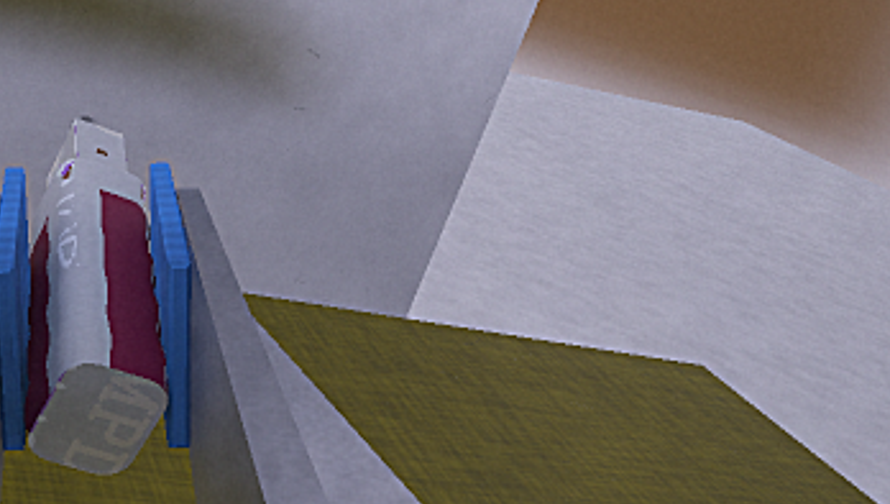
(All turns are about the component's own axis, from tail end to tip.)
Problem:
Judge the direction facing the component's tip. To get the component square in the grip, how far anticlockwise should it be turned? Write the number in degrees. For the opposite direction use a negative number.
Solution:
-25
